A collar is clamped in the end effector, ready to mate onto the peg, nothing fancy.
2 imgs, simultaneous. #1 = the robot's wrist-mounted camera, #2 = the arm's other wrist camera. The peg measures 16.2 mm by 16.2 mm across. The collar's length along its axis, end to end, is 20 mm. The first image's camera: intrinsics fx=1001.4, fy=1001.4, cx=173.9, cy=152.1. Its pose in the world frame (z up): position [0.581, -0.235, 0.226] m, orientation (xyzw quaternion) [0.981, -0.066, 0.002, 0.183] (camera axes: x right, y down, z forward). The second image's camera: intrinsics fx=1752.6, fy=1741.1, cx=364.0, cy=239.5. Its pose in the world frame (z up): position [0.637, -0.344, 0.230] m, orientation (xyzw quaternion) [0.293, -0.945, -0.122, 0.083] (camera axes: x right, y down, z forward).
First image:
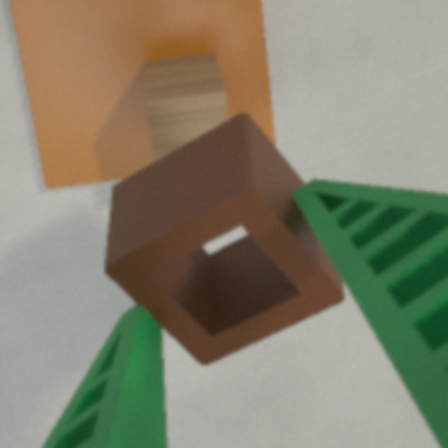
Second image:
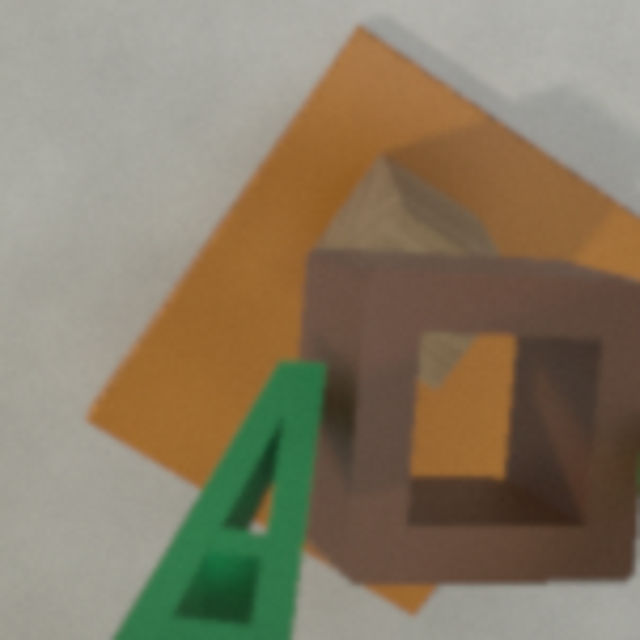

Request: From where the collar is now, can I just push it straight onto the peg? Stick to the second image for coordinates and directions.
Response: Not yet. Swing the collar's tail end 15° left and 6° farther from the camera, pivoting on its leading end. Turn it 29° clockwise, as seen from its tail end. Shift the collar 2.3 mm right and 3.2 mm farther from the camera. Then push it straight on.
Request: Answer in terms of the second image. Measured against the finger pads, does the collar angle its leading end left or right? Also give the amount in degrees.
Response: 17° left
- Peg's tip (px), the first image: (190, 134)
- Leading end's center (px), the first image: (222, 201)
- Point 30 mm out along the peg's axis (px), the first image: (197, 193)
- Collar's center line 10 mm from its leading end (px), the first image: (223, 241)
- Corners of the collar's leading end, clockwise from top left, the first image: (108, 186), (245, 108), (334, 216), (202, 283)
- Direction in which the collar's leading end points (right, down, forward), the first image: [0.01, -0.60, 0.80]
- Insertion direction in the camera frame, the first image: [-0.03, -0.36, 0.93]
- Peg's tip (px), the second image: (421, 302)
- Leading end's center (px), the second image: (430, 391)
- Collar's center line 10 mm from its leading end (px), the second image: (466, 410)
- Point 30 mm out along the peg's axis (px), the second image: (455, 394)
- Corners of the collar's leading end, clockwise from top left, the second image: (305, 246), (571, 259), (548, 528), (285, 528)
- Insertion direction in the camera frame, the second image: [-0.08, -0.28, 0.96]
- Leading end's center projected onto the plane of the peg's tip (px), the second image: (394, 284)
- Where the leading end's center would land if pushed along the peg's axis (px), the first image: (209, 132)
